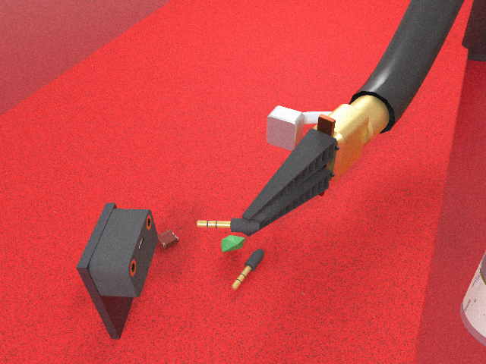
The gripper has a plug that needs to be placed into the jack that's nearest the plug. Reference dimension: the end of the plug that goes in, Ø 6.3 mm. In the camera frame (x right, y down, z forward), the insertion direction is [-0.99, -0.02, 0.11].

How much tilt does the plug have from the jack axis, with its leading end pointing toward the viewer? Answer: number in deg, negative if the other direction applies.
0

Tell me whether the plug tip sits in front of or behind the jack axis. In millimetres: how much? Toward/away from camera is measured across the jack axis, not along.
Hard to tell from this view: somewhere between 2 mm in front and 10 mm behind. A closer look or another angle would help.
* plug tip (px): x=197, y=223
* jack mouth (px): x=148, y=222
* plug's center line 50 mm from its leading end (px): x=255, y=225
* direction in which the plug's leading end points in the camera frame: [-0.99, -0.02, 0.11]
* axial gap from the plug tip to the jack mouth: 43 mm
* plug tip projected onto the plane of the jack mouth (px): x=148, y=222
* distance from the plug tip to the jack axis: 0 mm
